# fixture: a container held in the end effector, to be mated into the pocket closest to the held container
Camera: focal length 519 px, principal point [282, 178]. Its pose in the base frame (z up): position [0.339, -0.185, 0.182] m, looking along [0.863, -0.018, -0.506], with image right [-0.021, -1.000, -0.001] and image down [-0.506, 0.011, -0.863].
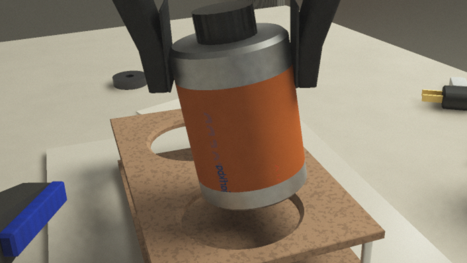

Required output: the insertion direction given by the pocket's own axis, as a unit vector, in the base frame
[0.00, 0.00, -1.00]
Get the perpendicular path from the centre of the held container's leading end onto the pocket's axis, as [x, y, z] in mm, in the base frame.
[-3.7, 7.1, 0.0]
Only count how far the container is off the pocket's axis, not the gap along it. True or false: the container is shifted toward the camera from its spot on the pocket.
False
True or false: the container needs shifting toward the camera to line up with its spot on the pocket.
True
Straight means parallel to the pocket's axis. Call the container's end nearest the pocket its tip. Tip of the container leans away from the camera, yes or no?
No
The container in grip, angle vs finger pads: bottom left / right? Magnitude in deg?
Right, 7°
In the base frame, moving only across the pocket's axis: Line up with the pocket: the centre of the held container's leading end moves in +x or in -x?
-x
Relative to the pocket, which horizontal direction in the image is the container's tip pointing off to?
Right
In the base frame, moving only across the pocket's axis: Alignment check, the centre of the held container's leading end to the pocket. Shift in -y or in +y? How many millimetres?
+y, 7.1 mm
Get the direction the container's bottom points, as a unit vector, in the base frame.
[-0.04, -0.13, -0.99]
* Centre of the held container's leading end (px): [254, 184]
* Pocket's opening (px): [240, 210]
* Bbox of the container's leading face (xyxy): [206, 162, 303, 210]
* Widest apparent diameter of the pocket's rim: 120 px
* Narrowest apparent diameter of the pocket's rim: 66 px
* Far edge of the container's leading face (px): [253, 163]
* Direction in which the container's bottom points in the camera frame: [0.14, 0.87, 0.47]
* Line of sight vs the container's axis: 62°
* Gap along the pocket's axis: 12.3 mm
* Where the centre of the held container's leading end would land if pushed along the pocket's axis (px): [255, 205]
